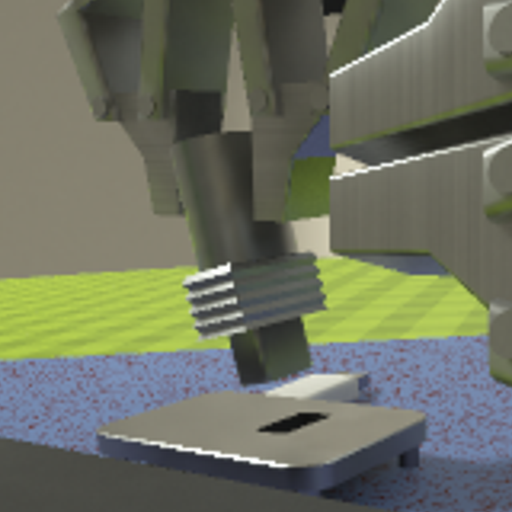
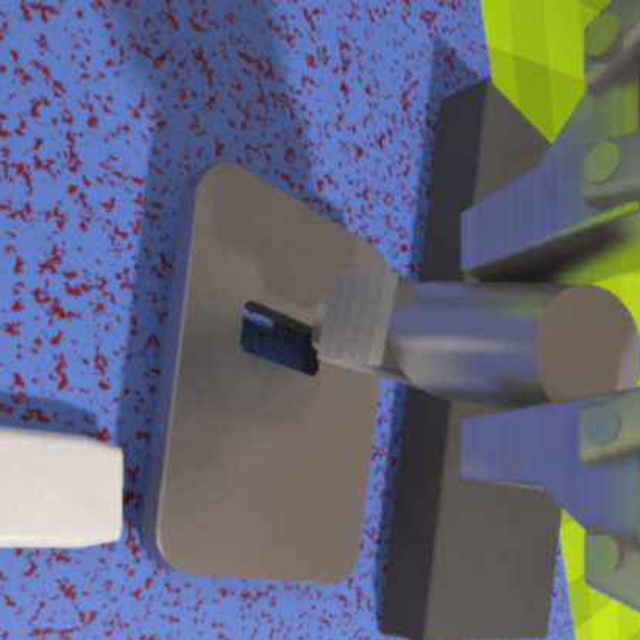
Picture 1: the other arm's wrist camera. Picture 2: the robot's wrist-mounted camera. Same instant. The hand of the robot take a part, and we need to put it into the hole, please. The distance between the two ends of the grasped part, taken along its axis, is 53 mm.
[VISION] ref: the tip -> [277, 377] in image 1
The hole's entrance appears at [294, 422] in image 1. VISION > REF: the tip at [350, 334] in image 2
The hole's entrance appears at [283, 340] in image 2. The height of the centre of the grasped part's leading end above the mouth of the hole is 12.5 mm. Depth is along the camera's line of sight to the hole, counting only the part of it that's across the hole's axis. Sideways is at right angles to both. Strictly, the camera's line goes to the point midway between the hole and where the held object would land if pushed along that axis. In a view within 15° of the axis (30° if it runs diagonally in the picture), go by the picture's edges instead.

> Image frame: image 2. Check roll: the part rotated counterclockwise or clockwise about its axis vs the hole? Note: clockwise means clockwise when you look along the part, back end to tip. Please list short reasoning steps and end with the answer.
Across its tip, its midline runs from [346, 357] to [355, 310]
Matched to the hole, that would run from [344, 357] to [356, 310]
So it's rolled about 4° counterclockwise
Answer: counterclockwise
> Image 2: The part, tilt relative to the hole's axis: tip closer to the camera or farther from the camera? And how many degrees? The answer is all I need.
farther, 5°
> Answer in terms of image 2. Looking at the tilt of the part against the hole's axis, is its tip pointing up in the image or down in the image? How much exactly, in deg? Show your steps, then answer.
Tip at [350, 334]
50 mm back along its center line: [574, 355]
If it were straight, that would be at [587, 289]
The difference has a component of 61.8 px down in the image
At about 7.37 px/mm, that's 61.8 / 7.37 = 8.4 mm
Its back end leans asin(8.4 / 50) = 10° that way, so its tip points up in the image
Answer: up, 10°
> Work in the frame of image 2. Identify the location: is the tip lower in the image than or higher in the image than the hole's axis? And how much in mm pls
lower, 1.2 mm
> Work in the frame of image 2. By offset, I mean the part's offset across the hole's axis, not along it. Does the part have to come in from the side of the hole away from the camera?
Yes
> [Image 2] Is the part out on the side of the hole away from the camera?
Yes
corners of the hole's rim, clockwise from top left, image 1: [253, 430], [303, 411], [334, 415], [284, 434]
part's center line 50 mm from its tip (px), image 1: [225, 157]
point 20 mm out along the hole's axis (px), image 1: [286, 340]
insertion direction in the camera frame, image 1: [0.09, 0.96, 0.28]
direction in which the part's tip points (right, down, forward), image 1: [0.23, 0.96, 0.15]
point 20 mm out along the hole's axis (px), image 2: [352, 326]
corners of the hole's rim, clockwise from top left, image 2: [245, 297], [323, 331], [317, 378], [238, 349]
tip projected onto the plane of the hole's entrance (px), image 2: [309, 341]
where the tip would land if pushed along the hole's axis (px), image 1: [282, 429]
